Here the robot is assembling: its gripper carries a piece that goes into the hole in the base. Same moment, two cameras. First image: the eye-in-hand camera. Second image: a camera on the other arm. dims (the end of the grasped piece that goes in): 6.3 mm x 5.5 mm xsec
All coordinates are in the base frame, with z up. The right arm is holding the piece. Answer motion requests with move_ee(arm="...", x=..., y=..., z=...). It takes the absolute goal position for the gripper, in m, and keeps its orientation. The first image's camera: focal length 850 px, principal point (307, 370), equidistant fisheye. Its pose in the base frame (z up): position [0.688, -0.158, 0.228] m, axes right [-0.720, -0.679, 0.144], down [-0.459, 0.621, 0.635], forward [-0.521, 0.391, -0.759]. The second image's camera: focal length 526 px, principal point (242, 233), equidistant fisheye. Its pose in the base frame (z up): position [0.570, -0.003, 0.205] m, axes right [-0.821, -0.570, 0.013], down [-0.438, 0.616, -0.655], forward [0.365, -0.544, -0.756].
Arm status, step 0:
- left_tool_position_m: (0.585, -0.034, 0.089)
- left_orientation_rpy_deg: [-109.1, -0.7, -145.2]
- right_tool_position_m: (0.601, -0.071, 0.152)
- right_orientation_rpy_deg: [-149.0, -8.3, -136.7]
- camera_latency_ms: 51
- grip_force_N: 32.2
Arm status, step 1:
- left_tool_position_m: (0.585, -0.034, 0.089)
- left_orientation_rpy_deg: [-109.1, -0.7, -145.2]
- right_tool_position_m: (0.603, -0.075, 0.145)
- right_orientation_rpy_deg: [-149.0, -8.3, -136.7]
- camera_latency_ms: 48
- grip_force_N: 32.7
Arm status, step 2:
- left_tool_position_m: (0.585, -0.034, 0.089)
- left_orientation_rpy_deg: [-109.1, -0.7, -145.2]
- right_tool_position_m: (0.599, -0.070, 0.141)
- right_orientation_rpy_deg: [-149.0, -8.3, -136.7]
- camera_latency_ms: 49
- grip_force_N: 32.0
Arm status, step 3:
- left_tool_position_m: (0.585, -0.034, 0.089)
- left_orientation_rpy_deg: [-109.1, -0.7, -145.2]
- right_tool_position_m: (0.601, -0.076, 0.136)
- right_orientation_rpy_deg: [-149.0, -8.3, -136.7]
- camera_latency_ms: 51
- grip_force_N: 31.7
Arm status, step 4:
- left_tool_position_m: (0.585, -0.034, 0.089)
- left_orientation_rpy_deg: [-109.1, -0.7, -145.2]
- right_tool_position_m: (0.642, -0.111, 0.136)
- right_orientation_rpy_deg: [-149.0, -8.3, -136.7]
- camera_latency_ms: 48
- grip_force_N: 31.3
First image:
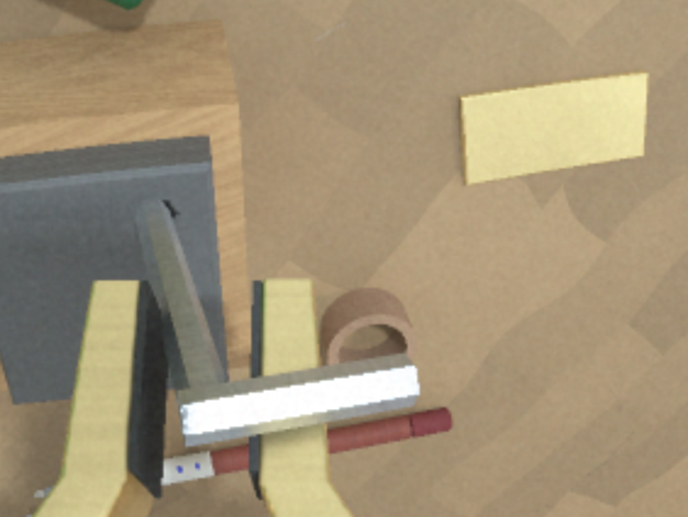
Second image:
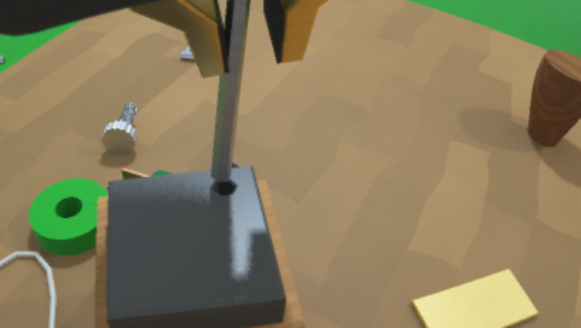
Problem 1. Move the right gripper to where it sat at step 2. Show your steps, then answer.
Now at (0.642, -0.111, 0.136)
Move by (-0.043, 0.041, 0.005)
x: 0.642 - 0.043 = 0.599
y: -0.111 + 0.041 = -0.070
z: 0.136 + 0.005 = 0.141
Answer: move_ee(arm="right", x=0.599, y=-0.070, z=0.141)
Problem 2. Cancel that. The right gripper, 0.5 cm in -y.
move_ee(arm="right", x=0.642, y=-0.116, z=0.136)
